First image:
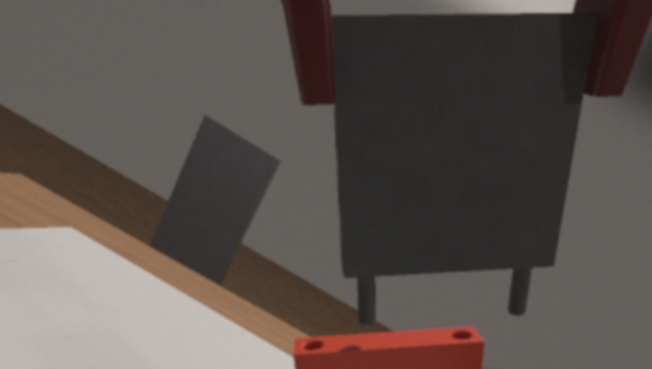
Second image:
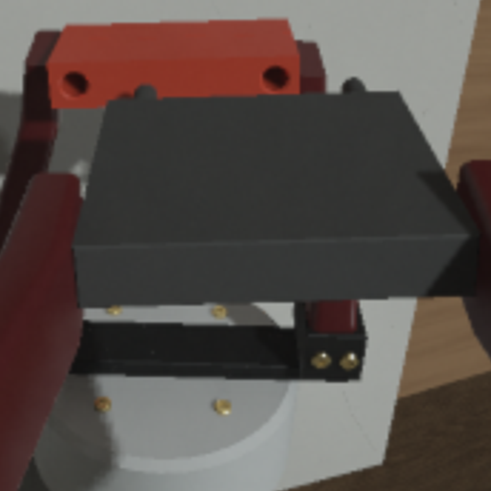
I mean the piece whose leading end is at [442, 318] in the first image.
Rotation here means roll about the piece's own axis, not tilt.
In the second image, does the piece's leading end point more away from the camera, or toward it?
away
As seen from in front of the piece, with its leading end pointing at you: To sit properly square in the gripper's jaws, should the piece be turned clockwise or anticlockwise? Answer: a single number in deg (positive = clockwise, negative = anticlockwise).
0
